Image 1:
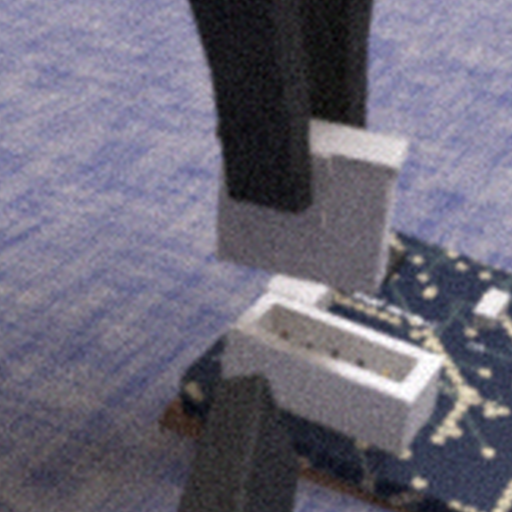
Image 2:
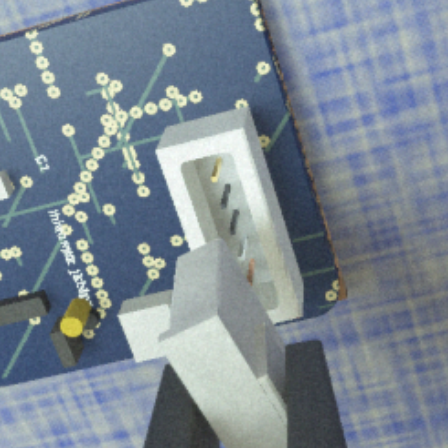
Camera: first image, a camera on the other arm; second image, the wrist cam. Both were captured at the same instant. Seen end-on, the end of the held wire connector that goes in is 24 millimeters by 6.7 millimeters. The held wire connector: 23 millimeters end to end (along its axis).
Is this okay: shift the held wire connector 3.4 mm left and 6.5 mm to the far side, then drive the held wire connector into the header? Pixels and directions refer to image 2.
No. That move goes the wrong way. Swing the held wire connector's tail end 4° left and 2° to the far side, pivoting on its leading end. Roll it 11° clockwise, as seen from its tail end. Move the held wire connector 3.4 mm left and 6.5 mm to the near side. Then slide it straight in.
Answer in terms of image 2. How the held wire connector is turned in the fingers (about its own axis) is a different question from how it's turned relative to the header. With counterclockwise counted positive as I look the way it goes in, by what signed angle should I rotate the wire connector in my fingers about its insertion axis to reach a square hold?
-15°
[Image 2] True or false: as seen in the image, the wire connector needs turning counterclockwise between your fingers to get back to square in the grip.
False
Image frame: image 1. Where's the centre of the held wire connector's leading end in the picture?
(300, 266)
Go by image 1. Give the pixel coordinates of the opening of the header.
(336, 342)
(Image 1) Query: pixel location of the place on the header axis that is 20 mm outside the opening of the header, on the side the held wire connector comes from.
(354, 226)
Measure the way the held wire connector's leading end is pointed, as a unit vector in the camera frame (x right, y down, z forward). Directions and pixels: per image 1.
[-0.13, 0.84, 0.53]
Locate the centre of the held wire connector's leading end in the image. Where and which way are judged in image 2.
(242, 319)
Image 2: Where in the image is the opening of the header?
(231, 237)
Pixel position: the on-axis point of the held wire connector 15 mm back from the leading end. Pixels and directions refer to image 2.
(243, 380)
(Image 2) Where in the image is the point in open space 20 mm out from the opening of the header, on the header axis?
(217, 308)
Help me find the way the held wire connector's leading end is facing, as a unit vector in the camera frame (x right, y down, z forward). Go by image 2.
[-0.03, -0.38, 0.93]
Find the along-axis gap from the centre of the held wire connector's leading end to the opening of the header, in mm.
10.5 mm
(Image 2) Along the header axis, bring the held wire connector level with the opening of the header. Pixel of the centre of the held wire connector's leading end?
(248, 282)
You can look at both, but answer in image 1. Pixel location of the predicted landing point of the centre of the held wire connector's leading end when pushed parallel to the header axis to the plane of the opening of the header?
(291, 325)
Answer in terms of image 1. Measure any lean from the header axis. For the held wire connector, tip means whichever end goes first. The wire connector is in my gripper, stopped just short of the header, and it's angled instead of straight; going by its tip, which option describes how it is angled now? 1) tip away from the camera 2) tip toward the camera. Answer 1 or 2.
1
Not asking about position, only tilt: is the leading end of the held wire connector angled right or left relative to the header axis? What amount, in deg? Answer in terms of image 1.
Right, 2°
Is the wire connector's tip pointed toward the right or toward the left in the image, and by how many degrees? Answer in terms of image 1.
Toward the right, 2°
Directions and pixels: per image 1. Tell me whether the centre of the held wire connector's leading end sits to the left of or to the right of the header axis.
Left
